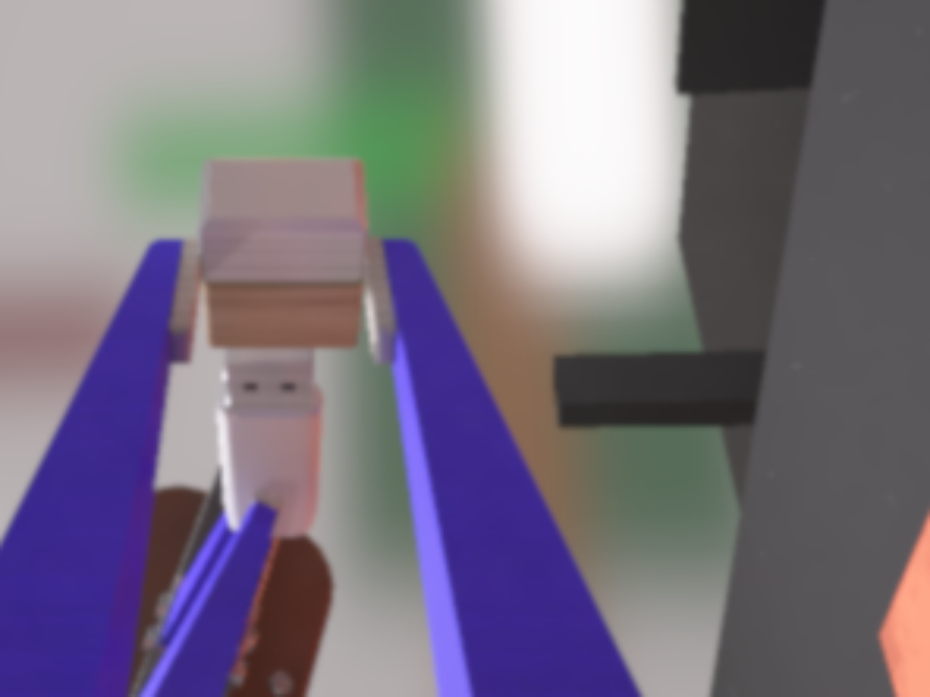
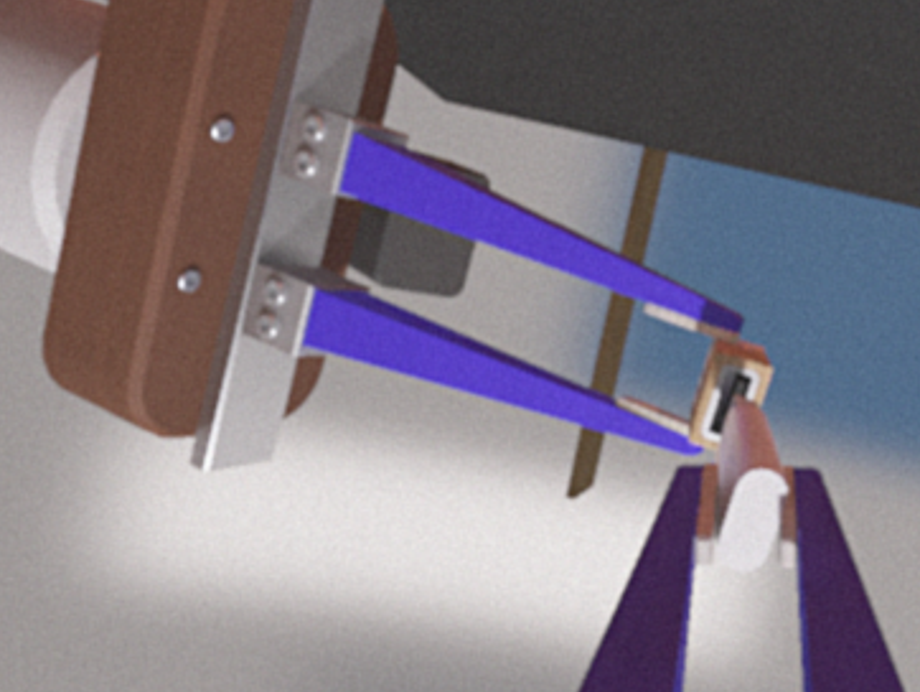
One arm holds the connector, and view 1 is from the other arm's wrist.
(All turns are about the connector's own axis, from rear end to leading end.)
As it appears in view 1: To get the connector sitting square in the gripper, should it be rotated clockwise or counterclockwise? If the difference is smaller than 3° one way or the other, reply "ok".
clockwise
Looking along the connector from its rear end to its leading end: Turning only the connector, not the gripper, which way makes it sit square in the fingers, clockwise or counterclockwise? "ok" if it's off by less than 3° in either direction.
counterclockwise
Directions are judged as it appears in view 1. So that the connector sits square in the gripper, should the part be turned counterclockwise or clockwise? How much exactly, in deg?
clockwise, 16.4°
